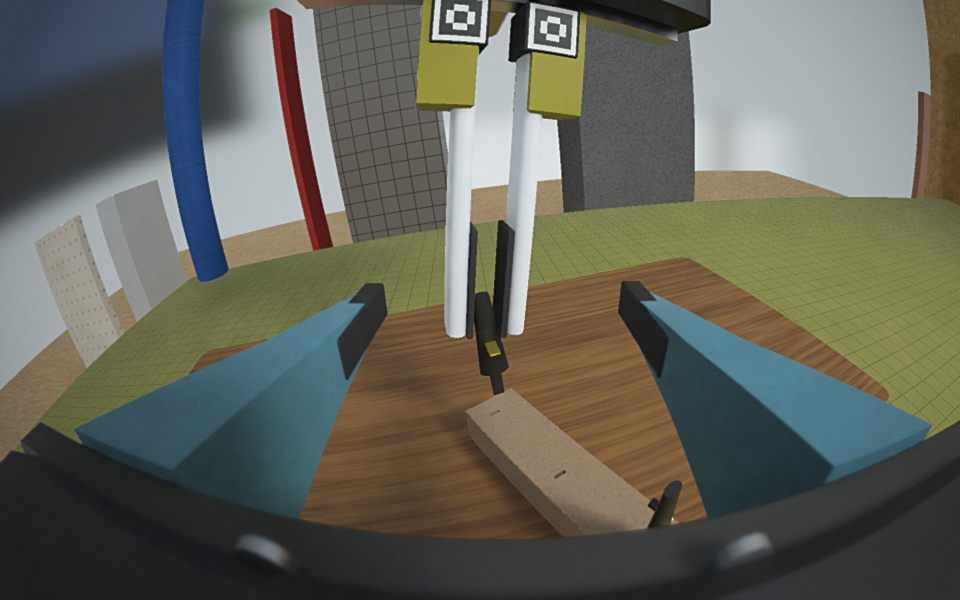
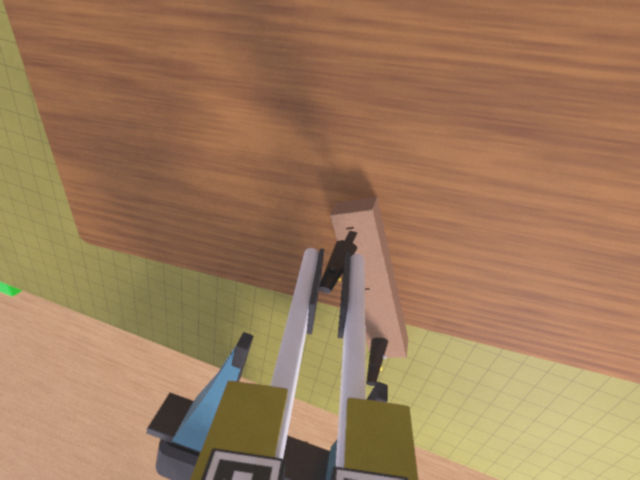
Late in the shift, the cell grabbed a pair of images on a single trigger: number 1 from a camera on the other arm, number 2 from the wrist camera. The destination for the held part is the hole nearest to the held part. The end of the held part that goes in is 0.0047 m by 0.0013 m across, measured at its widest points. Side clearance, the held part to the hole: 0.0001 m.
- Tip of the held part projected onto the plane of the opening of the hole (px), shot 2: [356, 225]
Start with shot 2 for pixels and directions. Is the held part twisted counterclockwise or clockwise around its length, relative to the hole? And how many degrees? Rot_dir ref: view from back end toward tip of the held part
Unclear from this view: probably between 33° clockwise and 2° clockwise. I'd look again from closer, or from another side.
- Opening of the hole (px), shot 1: [494, 412]
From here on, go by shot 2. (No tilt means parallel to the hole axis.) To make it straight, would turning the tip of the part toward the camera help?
No
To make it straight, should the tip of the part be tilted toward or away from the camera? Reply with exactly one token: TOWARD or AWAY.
AWAY
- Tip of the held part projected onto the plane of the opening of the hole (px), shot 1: [501, 406]
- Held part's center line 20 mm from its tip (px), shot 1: [491, 356]
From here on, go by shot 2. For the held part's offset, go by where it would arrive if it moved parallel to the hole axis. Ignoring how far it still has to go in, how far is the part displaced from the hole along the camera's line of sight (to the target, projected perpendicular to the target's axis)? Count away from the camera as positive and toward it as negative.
-3.5 mm
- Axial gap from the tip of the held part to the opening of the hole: 8.0 mm
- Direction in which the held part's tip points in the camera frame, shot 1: [0.15, 0.85, 0.51]
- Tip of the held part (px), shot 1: [499, 392]
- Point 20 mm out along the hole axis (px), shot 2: [341, 246]
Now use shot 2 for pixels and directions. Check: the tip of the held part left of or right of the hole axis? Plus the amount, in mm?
2.6 mm right
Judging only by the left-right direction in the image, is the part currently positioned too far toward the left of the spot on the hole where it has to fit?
No
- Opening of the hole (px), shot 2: [349, 228]
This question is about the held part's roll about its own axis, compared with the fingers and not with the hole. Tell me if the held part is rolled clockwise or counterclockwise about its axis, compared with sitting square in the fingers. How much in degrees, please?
Hard to tell from this view: somewhere between 3° clockwise and 28° counterclockwise. I'd look again from closer, or from another side.
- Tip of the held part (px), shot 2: [353, 232]
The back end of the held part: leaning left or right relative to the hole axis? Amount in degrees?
2° left
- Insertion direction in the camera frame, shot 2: [0.28, -0.50, 0.82]
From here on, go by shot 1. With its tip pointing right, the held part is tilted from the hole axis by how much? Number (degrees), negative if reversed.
2
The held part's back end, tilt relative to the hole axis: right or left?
Left
